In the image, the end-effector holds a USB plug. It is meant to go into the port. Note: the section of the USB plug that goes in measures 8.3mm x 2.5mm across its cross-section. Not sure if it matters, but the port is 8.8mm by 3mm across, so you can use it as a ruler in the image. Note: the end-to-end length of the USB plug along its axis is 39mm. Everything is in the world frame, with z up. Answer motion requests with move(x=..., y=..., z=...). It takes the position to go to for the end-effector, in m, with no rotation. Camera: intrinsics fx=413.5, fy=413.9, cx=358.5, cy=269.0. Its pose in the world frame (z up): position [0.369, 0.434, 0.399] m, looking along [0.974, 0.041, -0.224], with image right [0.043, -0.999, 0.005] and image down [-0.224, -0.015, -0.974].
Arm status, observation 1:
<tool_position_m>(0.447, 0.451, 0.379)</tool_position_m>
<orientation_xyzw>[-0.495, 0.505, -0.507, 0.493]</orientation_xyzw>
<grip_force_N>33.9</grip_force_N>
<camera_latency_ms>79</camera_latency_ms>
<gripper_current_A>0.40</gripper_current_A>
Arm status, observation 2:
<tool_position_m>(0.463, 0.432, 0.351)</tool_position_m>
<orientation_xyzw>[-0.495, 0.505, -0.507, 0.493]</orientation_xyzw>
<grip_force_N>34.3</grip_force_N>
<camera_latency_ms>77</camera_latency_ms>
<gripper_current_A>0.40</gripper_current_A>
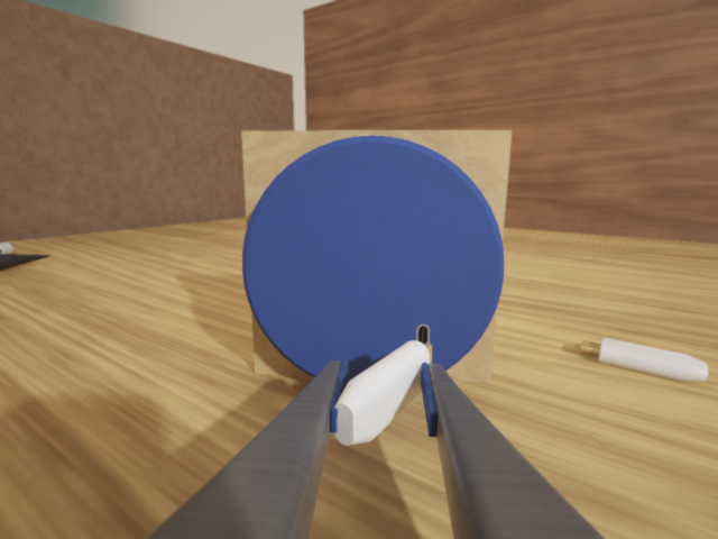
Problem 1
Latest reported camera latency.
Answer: 77 ms
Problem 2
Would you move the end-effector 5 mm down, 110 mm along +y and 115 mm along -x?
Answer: move(x=0.348, y=0.542, z=0.346)
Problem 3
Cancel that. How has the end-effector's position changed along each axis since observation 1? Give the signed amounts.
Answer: (0.016, -0.019, -0.028)
